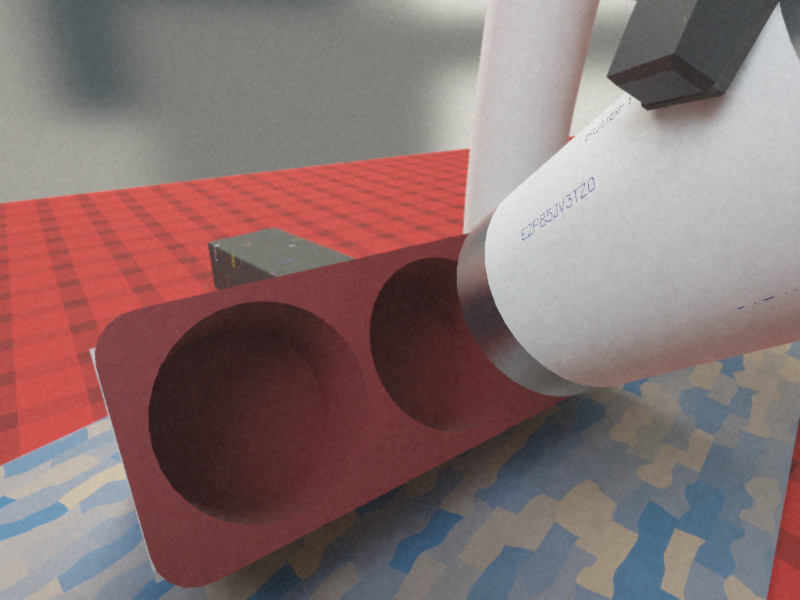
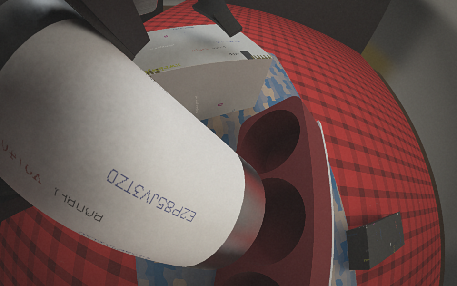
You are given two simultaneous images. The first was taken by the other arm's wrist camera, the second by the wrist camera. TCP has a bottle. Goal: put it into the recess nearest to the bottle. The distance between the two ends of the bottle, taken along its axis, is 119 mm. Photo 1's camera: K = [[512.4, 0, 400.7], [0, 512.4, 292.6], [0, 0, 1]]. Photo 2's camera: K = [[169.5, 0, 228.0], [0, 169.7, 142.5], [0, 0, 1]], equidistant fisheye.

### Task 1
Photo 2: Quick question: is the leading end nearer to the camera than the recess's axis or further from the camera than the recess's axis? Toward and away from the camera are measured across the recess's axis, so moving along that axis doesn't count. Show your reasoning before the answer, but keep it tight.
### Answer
Photo 2: leading end at (214, 212), recess at (262, 220)
Photo 1: leading end at (540, 298), recess at (449, 340)
Let g be the gap along the axis, d the offset away from photo 2's camera, and s the offset downward in photo 2
s ≈ 3.4 mm
In photo 2 it looks 22.2 mm out along the axis: 0.6 g + 0.8 d - 0.02 s = 22.2
In photo 1 it looks -3.4 mm across the axis (down is positive): 0.98 d + 0.21 s = -3.4
Solving: g = 42.7 mm, d = -4.2 mm
Answer: Nearer

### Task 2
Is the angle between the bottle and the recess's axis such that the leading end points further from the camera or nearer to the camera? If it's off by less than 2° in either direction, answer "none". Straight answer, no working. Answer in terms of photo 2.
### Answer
Further

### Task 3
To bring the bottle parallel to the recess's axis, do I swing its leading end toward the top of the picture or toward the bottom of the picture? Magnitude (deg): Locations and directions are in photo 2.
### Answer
4° up
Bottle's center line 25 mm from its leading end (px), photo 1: (604, 265)
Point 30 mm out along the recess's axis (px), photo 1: (504, 323)
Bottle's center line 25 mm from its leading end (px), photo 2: (171, 191)
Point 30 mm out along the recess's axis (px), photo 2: (230, 210)
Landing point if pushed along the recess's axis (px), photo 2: (265, 226)
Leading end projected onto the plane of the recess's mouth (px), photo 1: (455, 328)

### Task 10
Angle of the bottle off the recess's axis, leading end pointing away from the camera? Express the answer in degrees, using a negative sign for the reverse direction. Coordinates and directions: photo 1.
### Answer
3

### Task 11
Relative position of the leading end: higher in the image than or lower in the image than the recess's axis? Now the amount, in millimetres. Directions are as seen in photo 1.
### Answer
3.3 mm higher

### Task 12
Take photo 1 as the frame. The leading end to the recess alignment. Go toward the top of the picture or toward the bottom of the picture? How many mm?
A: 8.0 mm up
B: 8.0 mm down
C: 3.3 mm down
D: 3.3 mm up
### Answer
C
